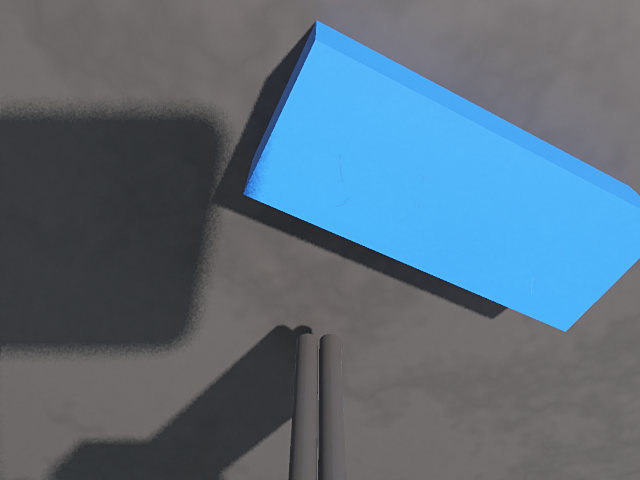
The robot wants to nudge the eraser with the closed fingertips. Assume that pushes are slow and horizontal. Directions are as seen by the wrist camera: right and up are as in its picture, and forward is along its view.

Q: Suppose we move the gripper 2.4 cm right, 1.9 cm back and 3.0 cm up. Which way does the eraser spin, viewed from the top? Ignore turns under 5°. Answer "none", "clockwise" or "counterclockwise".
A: counterclockwise
